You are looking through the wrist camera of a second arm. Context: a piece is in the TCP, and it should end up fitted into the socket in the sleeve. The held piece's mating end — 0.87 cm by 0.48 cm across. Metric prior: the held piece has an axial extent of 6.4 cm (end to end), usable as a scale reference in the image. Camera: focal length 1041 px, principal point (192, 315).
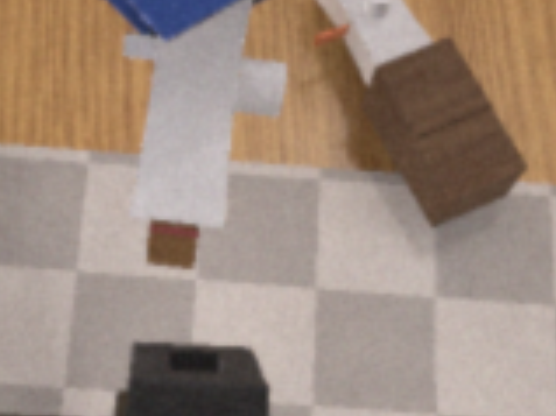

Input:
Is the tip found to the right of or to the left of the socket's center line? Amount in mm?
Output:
3.4 mm left

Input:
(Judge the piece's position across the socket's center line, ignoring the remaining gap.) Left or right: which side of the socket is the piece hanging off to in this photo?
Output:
left

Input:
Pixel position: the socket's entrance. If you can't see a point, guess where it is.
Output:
(196, 361)

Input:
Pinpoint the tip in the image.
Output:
(169, 257)

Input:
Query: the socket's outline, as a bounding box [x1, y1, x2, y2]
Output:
[169, 350, 224, 373]

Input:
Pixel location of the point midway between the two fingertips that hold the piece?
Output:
(228, 13)

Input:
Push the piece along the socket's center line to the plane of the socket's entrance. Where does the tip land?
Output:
(163, 360)

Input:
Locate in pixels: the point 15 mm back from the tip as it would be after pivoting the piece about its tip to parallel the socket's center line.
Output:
(177, 110)
